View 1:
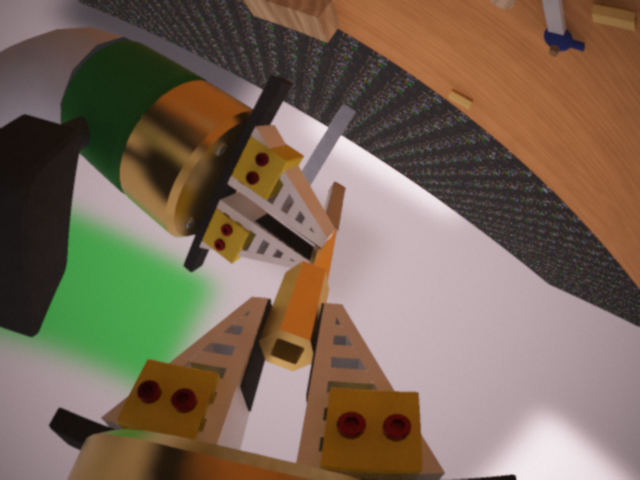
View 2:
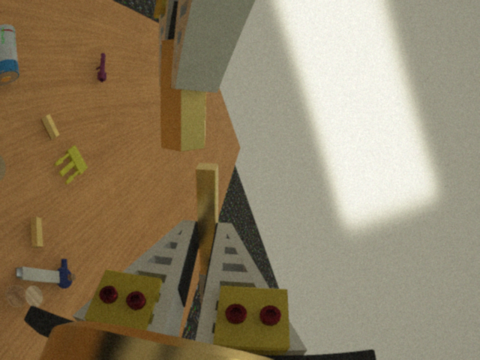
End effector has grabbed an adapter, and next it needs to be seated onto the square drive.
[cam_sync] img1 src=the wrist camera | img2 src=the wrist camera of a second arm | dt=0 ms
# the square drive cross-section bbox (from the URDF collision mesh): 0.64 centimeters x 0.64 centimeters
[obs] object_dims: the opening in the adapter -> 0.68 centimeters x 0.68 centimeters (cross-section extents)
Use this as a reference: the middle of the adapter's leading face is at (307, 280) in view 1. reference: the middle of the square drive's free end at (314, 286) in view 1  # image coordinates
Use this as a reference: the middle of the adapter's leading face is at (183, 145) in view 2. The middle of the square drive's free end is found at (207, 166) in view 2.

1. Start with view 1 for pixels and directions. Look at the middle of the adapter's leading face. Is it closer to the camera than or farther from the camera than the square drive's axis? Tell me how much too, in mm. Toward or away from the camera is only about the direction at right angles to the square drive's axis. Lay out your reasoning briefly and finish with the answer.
View 1: leading end at (307, 280), square drive at (314, 286)
View 2: leading end at (183, 145), square drive at (207, 166)
Let g be the gap along the axis, d the offset away from view 1's camera, and s the offset to the right in view 1
s ≈ -2.6 mm
In view 1 it looks -1.4 mm out along the axis: 0.58 g + 0.81 d + 0.02 s = -1.4
In view 2 it looks 6.2 mm out along the axis: 0.95 g + 0.04 d + 0.32 s = 6.2
Solving: g = 7.7 mm, d = -7.2 mm
Answer: Closer, 7.2 mm
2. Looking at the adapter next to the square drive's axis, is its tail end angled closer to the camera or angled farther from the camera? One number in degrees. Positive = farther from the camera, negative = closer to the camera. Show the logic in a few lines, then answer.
Leading end at (307, 280)
20 mm back along its center line: (294, 324)
If it were straight, that would be at (295, 323)
The difference has a component of 1.0 px farther from the camera
At about 2.91 px/mm, that's 1.0 / 2.91 = 0.3 mm
Its tail end leans asin(0.3 / 20) = 1° that way, so its leading end points closer to the camera
Answer: +1
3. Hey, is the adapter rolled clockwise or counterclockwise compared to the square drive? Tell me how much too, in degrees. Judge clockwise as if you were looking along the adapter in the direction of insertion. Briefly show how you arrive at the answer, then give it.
Across its leading end, its midline runs from (287, 272) to (328, 288)
Matched to the square drive, that would run from (288, 269) to (326, 290)
So it's rolled about 9° counterclockwise
Answer: Counterclockwise, 9 deg
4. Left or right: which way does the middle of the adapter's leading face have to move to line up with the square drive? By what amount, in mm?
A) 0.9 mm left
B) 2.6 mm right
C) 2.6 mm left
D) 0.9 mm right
B
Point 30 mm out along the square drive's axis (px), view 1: (299, 351)
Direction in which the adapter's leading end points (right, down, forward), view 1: [0.13, -0.47, 0.87]
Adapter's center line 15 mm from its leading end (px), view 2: (184, 93)
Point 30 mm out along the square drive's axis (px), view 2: (208, 68)
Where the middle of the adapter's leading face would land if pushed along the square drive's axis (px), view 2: (184, 170)
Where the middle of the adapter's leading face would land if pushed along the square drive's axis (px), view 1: (311, 266)
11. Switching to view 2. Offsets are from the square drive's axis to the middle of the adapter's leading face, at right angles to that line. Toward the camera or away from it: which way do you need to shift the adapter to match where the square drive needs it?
Away
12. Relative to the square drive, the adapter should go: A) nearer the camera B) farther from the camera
B
